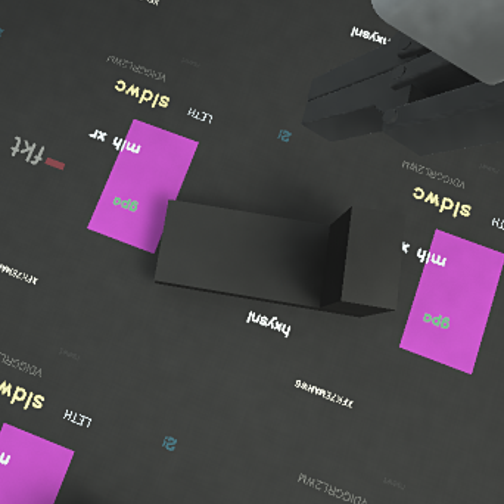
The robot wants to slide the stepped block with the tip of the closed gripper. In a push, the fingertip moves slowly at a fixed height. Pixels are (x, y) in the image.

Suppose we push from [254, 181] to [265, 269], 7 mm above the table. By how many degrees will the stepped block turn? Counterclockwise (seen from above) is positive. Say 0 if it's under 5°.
25
